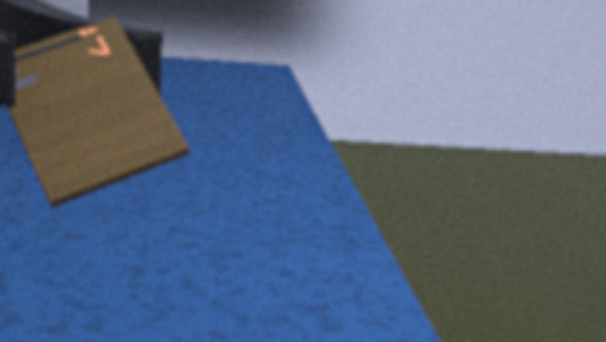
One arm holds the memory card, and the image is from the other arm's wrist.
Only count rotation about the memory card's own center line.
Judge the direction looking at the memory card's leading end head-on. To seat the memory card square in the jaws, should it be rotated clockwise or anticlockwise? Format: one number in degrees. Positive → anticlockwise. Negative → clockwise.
-24
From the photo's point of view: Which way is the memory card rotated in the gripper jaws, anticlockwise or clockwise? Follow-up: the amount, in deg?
anticlockwise, 24°
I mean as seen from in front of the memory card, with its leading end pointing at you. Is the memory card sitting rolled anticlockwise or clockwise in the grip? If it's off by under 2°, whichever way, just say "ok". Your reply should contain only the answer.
anticlockwise
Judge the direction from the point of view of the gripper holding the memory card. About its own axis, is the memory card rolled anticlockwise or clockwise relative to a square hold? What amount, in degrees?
clockwise, 24°
